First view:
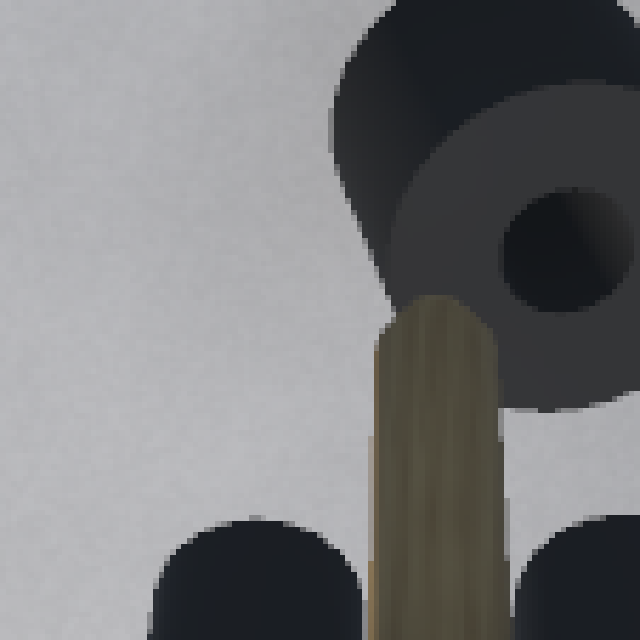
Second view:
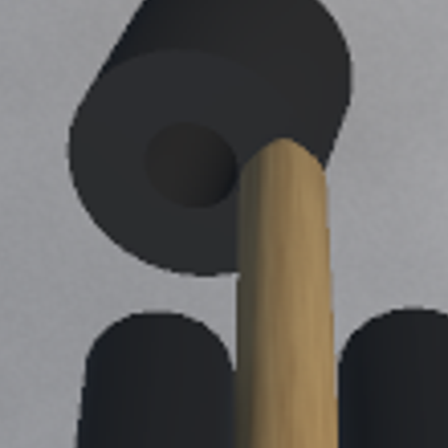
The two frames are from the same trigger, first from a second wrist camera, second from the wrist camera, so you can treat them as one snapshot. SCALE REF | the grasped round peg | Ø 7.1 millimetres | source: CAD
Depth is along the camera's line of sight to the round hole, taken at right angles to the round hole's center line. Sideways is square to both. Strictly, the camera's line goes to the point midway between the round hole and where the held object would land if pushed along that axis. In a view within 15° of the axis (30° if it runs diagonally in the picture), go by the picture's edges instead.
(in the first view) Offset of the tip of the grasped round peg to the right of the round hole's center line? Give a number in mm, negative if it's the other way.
-9
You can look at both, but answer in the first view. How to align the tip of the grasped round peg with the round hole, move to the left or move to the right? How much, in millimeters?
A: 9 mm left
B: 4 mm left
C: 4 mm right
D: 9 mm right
D
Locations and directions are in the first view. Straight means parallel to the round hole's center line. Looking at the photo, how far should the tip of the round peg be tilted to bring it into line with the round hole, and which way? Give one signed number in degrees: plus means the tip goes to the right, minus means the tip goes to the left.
-10°
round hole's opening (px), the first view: [567, 251]
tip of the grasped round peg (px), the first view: [436, 323]
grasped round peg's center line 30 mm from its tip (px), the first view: [439, 603]
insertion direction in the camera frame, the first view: [-0.20, -0.42, 0.88]
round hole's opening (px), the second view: [190, 165]
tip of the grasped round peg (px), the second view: [282, 160]
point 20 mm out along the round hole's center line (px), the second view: [133, 283]
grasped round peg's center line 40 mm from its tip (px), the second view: [286, 433]
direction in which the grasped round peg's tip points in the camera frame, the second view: [-0.01, -0.43, 0.90]
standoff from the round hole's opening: 3 mm
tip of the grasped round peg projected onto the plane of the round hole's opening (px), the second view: [288, 146]
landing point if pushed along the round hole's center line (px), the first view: [427, 304]
